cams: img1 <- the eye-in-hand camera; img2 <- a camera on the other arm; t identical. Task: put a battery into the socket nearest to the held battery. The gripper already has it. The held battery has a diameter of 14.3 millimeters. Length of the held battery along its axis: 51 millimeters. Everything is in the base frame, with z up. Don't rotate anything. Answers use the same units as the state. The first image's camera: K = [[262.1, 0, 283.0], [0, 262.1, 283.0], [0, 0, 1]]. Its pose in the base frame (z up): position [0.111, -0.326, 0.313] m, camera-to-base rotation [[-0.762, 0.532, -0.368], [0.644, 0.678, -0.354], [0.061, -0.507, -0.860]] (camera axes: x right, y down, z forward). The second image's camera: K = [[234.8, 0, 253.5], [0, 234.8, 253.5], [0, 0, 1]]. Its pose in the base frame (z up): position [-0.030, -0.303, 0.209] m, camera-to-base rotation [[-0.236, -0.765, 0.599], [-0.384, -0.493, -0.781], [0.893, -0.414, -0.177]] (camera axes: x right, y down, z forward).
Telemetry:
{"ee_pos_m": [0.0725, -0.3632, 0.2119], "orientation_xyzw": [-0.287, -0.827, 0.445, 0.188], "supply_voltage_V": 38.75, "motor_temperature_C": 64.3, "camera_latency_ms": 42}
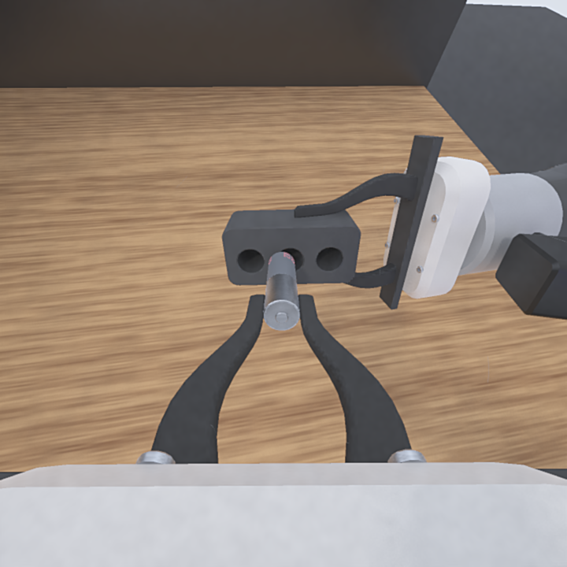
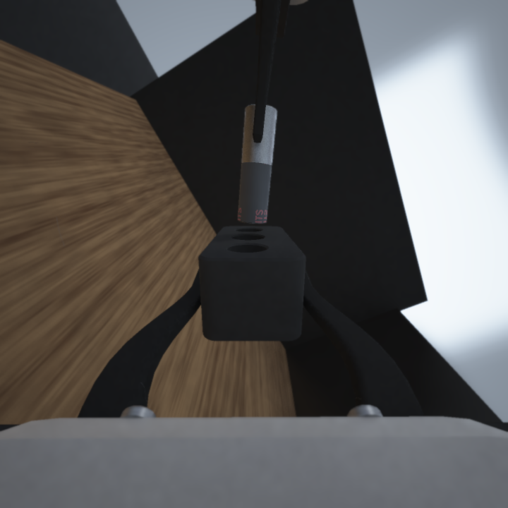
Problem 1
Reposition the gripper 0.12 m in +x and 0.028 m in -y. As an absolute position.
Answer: [0.1925, -0.3912, 0.2119]
